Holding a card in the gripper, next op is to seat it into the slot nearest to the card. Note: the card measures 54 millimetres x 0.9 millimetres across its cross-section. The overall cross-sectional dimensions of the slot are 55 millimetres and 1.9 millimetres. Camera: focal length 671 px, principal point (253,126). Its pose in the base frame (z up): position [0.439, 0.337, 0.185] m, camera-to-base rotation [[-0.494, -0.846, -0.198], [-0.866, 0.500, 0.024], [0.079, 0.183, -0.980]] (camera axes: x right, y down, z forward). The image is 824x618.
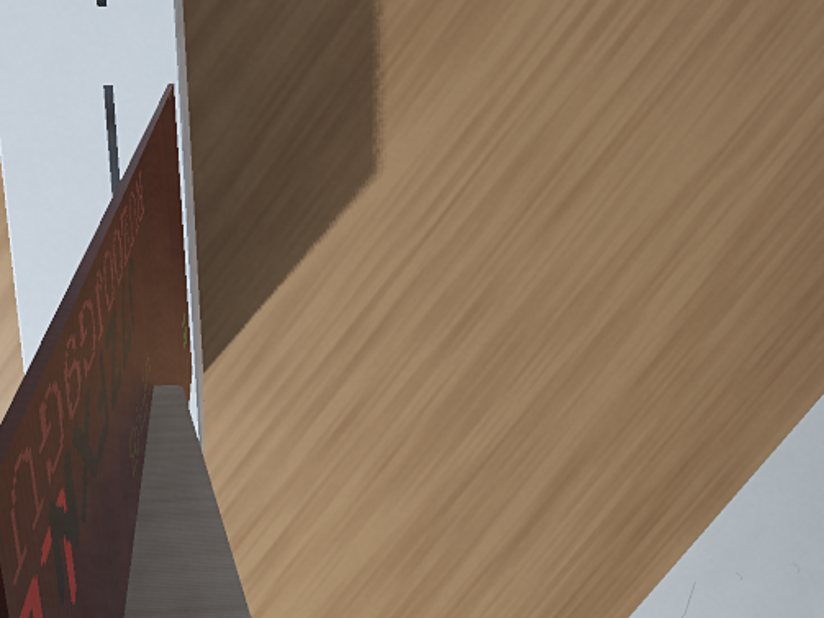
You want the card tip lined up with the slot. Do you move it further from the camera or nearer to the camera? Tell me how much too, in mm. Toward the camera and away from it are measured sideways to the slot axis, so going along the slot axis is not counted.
6.9 mm further

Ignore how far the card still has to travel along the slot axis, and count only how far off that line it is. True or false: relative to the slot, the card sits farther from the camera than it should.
False

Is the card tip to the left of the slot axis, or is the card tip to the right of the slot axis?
Right

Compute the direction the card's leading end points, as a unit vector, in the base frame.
[0.04, -0.08, -1.00]

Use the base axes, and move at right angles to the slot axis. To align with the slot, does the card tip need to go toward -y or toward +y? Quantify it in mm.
13.6 mm +y

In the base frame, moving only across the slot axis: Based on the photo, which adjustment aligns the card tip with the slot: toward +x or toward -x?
+x

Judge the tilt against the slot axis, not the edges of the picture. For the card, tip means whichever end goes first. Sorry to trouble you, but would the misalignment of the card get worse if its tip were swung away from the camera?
No

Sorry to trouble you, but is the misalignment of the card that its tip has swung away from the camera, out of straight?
No

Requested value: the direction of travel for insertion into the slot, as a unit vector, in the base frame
[0.00, 0.00, -1.00]

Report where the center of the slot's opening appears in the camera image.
(118,217)

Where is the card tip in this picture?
(181,235)

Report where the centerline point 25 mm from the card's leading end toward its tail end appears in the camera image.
(167,310)

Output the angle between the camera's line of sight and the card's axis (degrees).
24

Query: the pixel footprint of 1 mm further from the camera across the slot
4.7

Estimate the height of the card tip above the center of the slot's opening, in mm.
22.1

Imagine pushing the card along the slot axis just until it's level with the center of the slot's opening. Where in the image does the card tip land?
(184,198)

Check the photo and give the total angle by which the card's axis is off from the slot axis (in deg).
5
